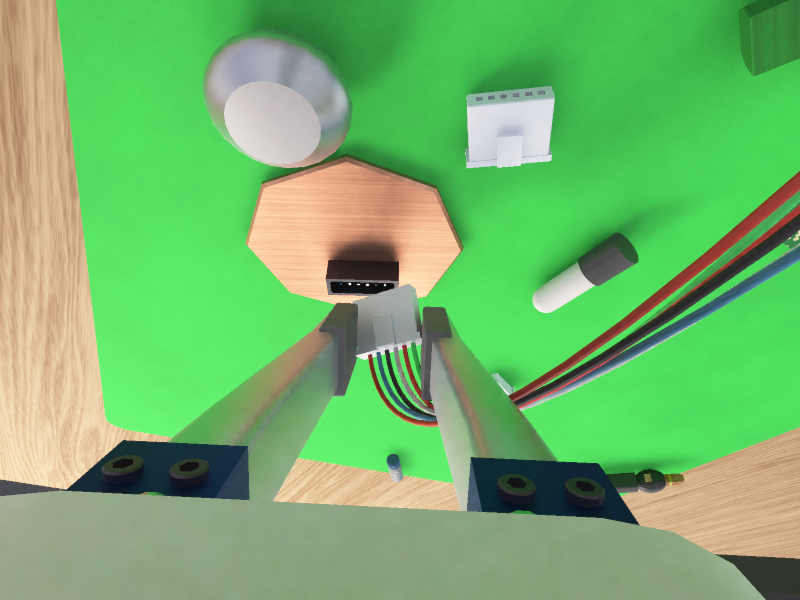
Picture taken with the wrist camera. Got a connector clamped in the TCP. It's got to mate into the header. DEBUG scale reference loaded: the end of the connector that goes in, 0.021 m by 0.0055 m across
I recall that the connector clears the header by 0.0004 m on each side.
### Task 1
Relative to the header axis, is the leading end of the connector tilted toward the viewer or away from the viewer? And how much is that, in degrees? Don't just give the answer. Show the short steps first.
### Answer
If it were straight, the connector would be seen about 53° from end-on
It's seen about 66° from end-on
Its tail end leans 66 - 53 = 13° away from the viewer, so its leading end points toward the viewer
=> 13° toward

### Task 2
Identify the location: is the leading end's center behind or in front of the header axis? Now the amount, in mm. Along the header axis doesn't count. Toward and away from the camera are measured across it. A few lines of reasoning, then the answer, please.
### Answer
Leading end at (383, 295), header at (362, 288)
Gap along the axis ≈ 5.7 mm
Pushed straight in, it lands at (384, 281)
Its miss has a component of 8.2 px toward the viewer
Scale that way ≈ 1.85 px/mm
Offset = 8.2 / 1.85 = 4.4 mm
=> 4.4 mm in front

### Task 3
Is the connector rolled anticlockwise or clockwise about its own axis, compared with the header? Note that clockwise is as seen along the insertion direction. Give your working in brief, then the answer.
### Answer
Across its leading end, its midline runs from (355, 303) to (412, 285)
Matched to the header, that would run from (351, 298) to (415, 291)
So it's rolled about 25° anticlockwise
=> Anticlockwise

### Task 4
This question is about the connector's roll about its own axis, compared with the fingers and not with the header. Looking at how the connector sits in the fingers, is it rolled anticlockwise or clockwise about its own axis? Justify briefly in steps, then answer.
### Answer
Across its leading end, its midline runs from (355, 303) to (412, 285)
Square in the fingers, that would run from (351, 299) to (415, 291)
So it's rolled about 24° anticlockwise
=> Anticlockwise

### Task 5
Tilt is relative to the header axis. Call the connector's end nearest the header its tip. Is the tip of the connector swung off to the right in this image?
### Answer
No.

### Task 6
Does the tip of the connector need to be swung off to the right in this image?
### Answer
Yes.
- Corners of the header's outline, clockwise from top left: (329, 281), (394, 283), (394, 294), (331, 292)
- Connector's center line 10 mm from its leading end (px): (387, 323)
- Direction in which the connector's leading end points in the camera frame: [-0.14, -0.91, 0.39]
